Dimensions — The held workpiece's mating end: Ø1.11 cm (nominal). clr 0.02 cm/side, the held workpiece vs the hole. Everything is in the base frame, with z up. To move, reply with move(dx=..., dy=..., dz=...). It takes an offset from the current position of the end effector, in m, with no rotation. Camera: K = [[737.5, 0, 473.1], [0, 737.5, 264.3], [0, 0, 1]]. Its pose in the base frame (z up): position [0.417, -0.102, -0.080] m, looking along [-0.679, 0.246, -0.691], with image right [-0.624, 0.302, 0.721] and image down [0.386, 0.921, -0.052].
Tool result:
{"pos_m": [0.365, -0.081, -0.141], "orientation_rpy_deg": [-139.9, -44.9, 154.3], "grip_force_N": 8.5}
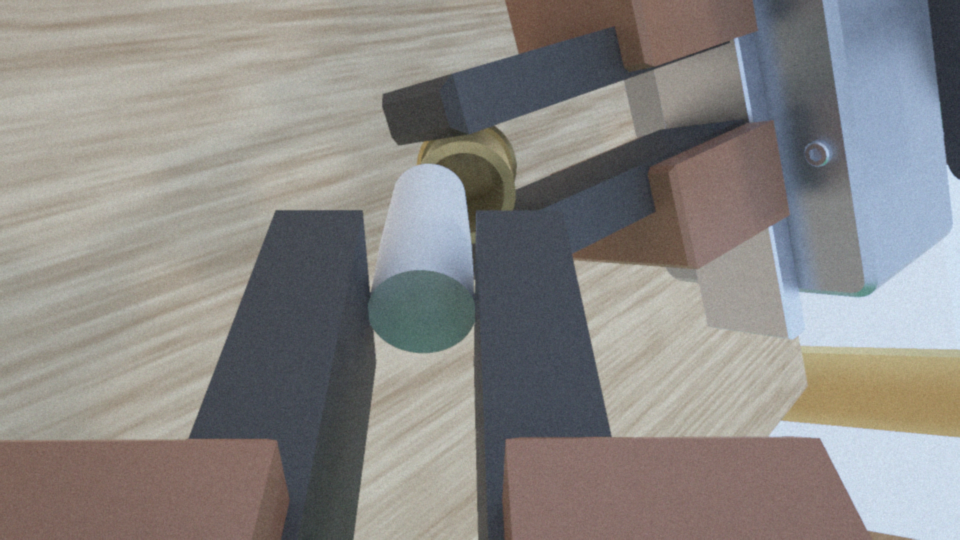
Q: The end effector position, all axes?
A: [0.365, -0.081, -0.141]

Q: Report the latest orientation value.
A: [-139.9, -44.9, 154.3]

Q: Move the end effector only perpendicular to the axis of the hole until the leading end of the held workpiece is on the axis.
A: move(dx=-0.003, dy=0.002, dz=0.003)
